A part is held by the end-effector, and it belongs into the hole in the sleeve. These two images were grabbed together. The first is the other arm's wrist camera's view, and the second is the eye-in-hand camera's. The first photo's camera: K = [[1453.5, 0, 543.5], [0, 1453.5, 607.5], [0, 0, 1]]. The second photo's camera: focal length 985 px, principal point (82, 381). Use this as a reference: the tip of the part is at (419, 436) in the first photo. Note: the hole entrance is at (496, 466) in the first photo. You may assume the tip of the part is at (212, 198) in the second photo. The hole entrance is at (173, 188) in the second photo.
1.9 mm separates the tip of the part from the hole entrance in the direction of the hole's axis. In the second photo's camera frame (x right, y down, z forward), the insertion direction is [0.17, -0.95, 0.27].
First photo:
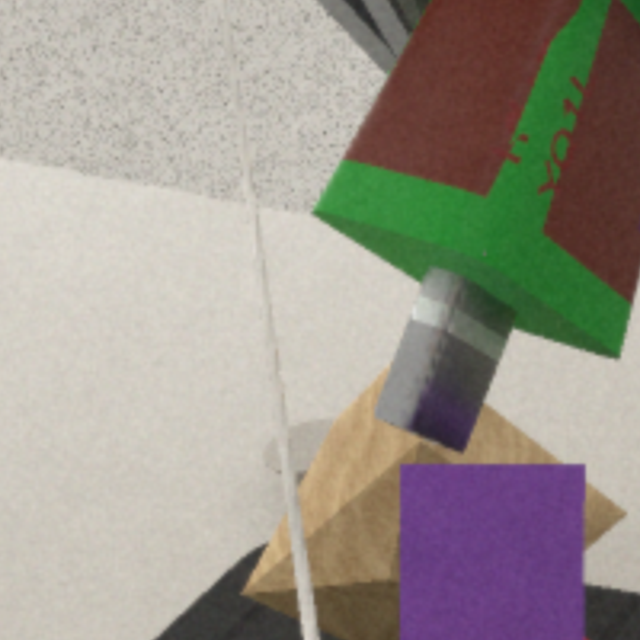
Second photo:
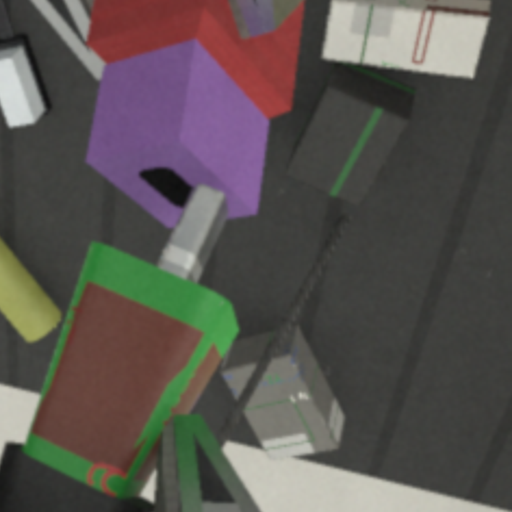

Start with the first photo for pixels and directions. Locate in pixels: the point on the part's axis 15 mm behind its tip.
(507, 205)
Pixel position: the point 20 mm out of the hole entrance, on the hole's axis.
(495, 133)
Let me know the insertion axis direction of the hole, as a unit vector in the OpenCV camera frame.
[0.00, 1.00, 0.08]
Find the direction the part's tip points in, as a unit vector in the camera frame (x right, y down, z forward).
[-0.36, 0.93, 0.04]
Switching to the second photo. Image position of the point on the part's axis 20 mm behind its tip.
(122, 391)
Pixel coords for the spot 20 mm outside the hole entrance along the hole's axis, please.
(142, 384)
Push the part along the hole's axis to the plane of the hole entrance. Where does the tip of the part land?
(215, 180)
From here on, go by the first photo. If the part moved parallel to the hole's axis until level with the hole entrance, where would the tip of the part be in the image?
(419, 466)
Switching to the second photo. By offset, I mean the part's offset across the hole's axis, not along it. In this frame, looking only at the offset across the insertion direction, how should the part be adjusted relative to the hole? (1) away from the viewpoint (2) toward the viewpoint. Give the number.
1
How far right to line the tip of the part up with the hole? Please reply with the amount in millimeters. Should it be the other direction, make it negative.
-3.8
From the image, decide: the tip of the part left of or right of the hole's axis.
Right
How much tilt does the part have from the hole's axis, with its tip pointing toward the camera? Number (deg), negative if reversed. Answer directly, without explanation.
14
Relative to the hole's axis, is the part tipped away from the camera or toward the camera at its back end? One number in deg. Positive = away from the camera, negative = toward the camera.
14
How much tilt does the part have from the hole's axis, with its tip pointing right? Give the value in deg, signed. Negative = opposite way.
16
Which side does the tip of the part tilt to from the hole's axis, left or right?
Right
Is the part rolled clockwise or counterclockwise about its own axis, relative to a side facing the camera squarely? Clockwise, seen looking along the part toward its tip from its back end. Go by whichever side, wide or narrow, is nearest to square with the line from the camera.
Counterclockwise
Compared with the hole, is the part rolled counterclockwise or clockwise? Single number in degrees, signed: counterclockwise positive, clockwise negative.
-29
